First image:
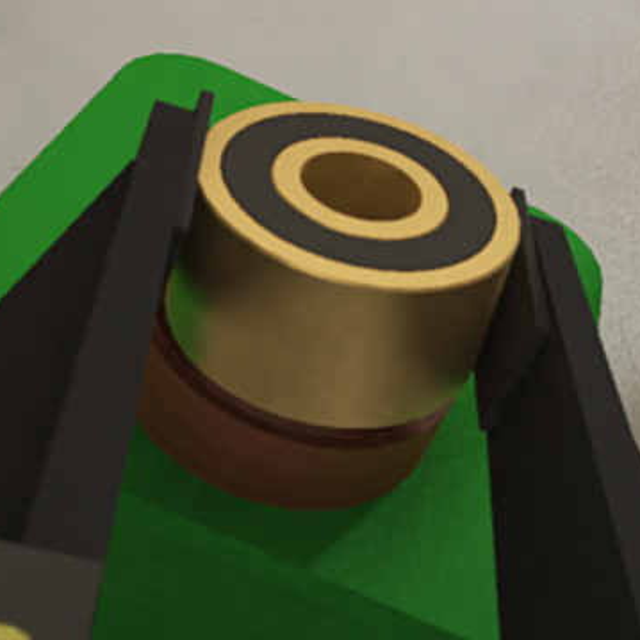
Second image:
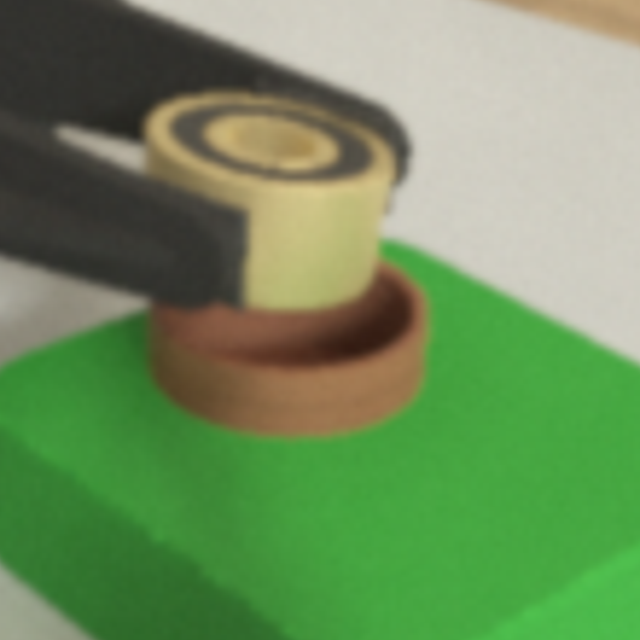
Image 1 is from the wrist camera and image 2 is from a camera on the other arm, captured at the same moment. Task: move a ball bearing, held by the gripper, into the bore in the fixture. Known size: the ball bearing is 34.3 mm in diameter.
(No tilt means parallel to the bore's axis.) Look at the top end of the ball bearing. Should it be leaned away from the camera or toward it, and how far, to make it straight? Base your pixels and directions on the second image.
Toward the camera, 4 degrees
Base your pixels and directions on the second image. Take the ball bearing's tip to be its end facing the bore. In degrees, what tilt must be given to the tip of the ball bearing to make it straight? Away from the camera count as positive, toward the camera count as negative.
+4°
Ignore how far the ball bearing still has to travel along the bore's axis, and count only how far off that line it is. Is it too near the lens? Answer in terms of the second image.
No
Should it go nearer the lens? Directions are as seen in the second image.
Yes
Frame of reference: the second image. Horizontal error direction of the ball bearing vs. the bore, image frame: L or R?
L
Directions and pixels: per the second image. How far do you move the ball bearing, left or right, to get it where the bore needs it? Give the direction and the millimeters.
5.4 mm right
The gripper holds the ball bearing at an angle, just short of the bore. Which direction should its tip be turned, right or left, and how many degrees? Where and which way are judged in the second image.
Right, 7 degrees
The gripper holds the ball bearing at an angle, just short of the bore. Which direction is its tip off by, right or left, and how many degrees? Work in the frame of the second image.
Left, 7 degrees
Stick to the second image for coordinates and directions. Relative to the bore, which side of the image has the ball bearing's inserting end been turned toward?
Left
